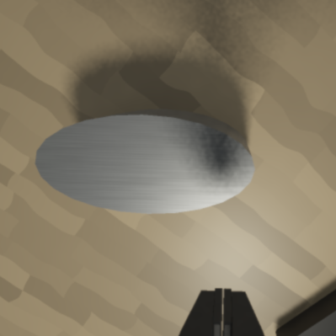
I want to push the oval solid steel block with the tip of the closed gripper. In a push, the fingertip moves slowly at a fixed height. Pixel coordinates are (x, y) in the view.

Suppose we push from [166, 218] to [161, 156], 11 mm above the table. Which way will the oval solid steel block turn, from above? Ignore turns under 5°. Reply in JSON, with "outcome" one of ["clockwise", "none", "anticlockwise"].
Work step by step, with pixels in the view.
In the view, it goes mostly up.
The center of mass is at [156, 156]. Projected to the push's height, it's at [161, 152].
The push's line passes through the center of mass.
Pushing up, through the center of mass, slides it with almost no turn.
Answer: {"outcome": "none"}
